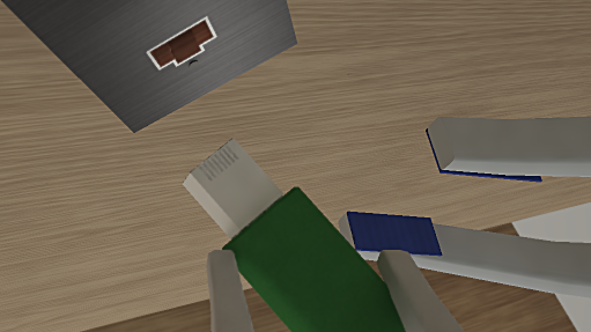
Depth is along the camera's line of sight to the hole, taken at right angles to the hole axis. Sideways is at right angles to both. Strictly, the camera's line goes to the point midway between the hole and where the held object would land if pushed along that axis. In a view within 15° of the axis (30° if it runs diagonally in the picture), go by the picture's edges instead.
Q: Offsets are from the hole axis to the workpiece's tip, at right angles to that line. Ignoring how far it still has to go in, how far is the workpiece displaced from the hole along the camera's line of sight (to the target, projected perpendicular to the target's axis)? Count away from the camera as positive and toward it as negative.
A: +6 mm
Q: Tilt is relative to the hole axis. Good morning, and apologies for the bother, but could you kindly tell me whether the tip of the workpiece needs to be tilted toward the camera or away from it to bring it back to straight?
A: Away
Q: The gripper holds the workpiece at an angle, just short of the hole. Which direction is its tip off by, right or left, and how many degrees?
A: Left, 16 degrees
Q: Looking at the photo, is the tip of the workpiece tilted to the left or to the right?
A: To the left.
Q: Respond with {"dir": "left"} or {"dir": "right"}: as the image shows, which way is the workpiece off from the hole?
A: {"dir": "left"}
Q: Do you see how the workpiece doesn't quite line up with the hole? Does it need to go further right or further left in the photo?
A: It needs to go further right.
